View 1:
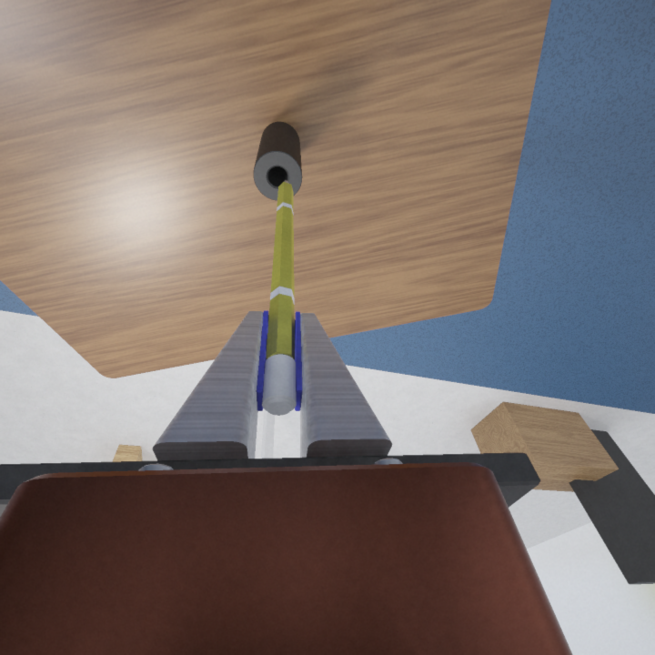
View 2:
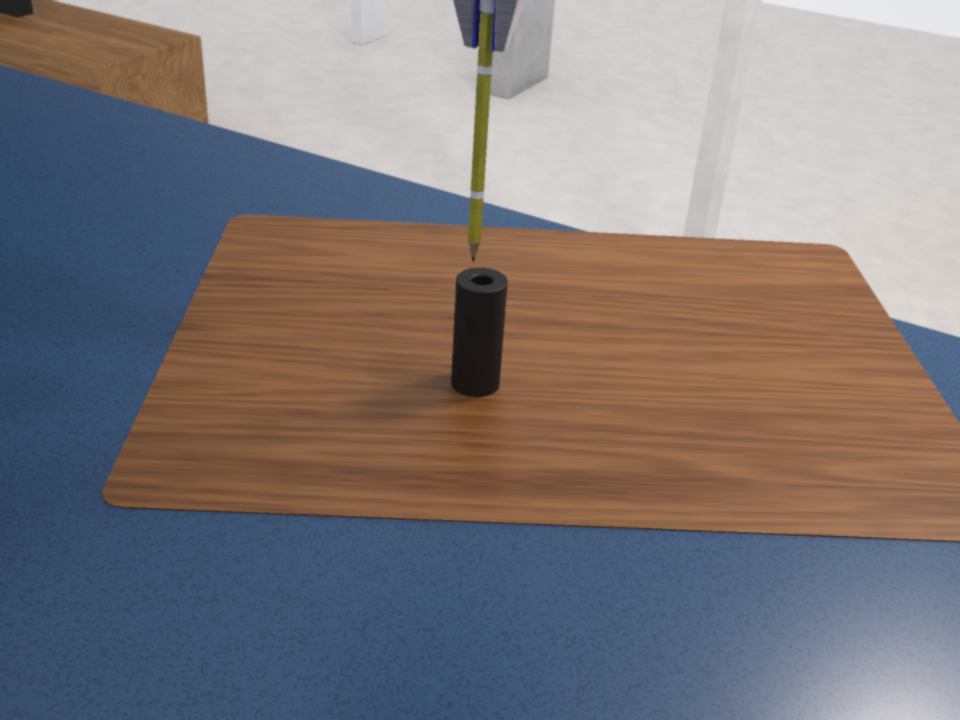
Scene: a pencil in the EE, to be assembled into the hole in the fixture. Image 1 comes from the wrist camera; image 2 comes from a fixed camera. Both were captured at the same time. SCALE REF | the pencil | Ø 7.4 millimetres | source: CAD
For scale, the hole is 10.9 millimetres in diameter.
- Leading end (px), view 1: [286, 180]
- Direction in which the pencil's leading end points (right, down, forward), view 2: [-0.06, 0.84, 0.54]
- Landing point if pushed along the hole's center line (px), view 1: [286, 173]
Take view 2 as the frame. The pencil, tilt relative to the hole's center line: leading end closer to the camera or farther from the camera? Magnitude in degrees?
0°
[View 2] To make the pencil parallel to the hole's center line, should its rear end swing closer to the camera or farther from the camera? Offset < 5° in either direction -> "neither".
neither
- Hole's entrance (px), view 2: [482, 279]
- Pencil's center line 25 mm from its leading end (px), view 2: [475, 215]
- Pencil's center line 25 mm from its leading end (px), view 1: [285, 200]
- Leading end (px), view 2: [473, 261]
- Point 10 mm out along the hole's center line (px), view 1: [277, 184]
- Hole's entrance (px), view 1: [277, 177]
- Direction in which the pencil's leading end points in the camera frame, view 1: [-0.08, -0.68, 0.73]
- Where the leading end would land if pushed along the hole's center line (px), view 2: [472, 279]
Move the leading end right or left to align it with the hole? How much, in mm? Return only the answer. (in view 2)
5 mm right
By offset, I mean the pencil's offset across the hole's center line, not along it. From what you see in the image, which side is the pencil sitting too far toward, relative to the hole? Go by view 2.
The left
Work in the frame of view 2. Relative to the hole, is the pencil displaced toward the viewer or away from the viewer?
Toward the viewer
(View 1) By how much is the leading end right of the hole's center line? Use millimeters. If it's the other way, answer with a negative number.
4
